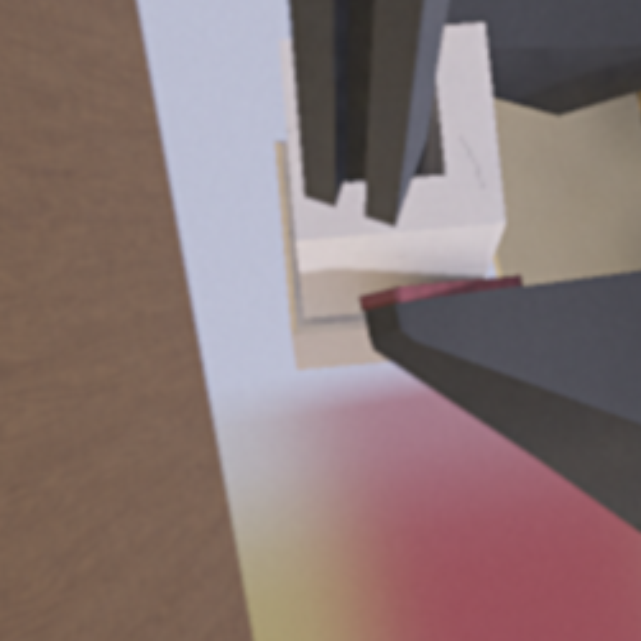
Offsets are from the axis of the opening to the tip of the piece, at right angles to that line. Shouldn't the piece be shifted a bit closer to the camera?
No
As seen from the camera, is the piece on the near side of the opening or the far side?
near
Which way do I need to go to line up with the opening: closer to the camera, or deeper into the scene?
Deeper into the scene.
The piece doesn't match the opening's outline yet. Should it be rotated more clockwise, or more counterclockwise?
It should be rotated more counterclockwise.
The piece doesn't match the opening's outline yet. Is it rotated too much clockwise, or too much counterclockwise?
It's rotated too much clockwise.
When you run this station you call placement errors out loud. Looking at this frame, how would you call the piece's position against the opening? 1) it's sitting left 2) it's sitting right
1
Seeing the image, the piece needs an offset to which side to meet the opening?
The right
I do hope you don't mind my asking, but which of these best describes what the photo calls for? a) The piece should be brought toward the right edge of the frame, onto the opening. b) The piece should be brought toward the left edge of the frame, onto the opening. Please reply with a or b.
a
